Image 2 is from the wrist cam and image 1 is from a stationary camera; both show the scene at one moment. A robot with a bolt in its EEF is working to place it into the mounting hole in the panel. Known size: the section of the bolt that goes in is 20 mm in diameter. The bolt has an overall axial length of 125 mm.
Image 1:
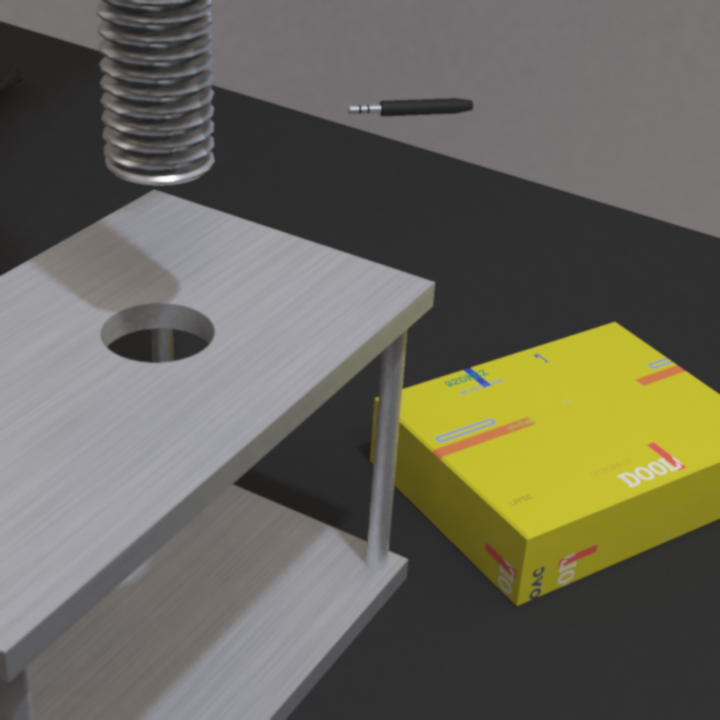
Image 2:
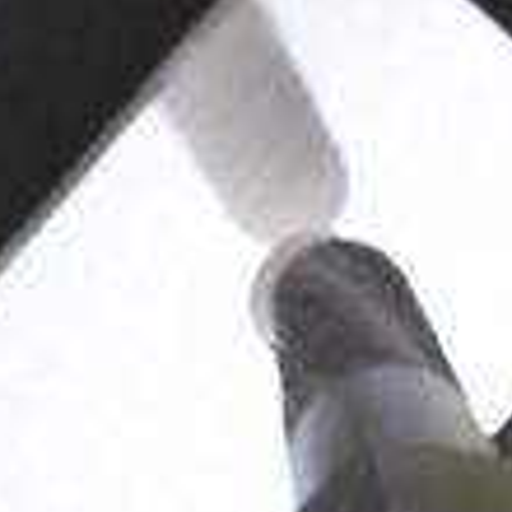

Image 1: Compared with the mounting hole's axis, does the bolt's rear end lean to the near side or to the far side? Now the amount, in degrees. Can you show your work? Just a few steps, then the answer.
If it were straight, the bolt would be seen about 65° from end-on
It's seen about 65° from end-on
Its rear end leans 65 - 65 = 0°
Answer: 0 degrees
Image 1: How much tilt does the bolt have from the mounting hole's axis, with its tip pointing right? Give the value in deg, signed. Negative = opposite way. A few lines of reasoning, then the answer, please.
Tip at (159, 163)
20 mm back along its center line: (156, 57)
If it were straight, that would be at (156, 57)
The difference has a component of 0.0 px right
At about 5.83 px/mm, that's 0.0 / 5.83 = 0.0 mm
Its rear end leans asin(0.0 / 20) = 0° that way
Answer: 0
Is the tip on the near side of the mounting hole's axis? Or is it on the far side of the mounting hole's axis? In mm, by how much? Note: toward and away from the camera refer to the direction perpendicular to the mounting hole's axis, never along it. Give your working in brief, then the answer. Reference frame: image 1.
Image 1: tip at (159, 163), mounting hole at (157, 331)
Image 2: tip at (343, 308), mounting hole at (318, 301)
Let g be the gap along the axis, d the offset away from image 1's camera, and s the offset to the right in image 1
s ≈ 1.3 mm
In image 1 it looks 30.5 mm out along the axis: 0.85 g + 0.53 d = 30.5
In image 2 it looks 1.7 mm out along the axis: 0.23 g - 0.94 d + 0.27 s = 1.7
Solving: g = 31.9 mm, d = 6.4 mm
Answer: 6.4 mm to the far side
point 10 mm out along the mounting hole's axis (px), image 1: (156, 286)
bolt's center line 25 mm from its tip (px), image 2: (357, 357)
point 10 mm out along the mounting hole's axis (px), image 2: (321, 316)
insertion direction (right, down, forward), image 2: [0.00, -0.13, 0.99]
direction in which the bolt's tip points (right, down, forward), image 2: [0.00, -0.13, 0.99]
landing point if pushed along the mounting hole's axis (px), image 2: (328, 259)
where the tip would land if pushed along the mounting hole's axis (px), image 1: (164, 314)
